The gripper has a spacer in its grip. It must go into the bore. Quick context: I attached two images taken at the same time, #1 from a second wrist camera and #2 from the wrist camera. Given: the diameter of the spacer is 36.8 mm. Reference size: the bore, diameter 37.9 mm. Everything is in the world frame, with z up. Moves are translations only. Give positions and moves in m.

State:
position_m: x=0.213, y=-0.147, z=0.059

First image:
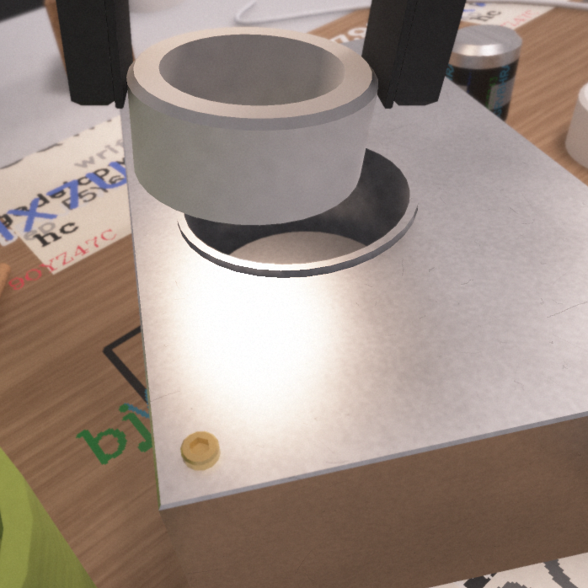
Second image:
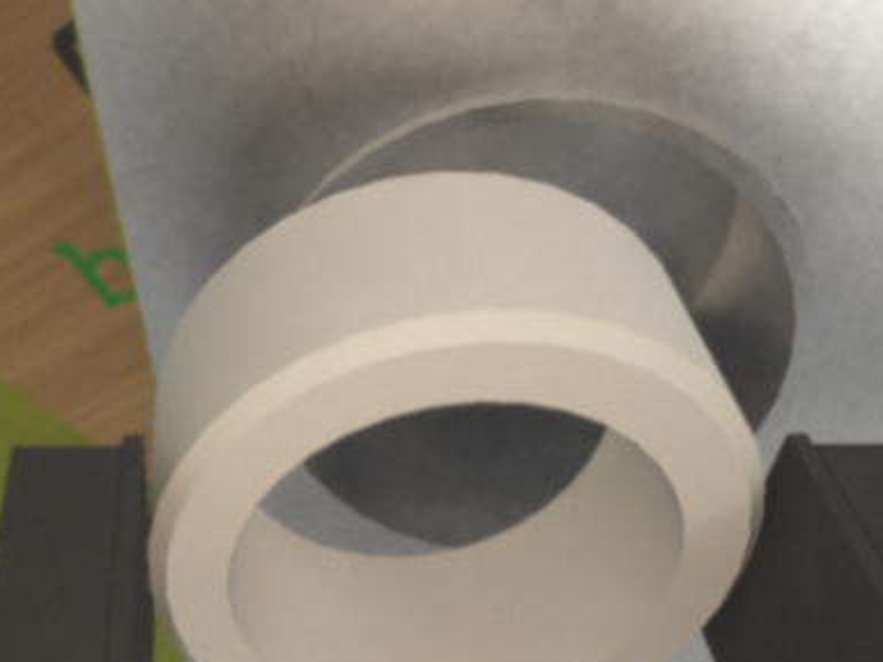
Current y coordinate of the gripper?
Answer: -0.147 m
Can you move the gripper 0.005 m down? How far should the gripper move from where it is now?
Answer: x=0.000, y=0.000, z=-0.005
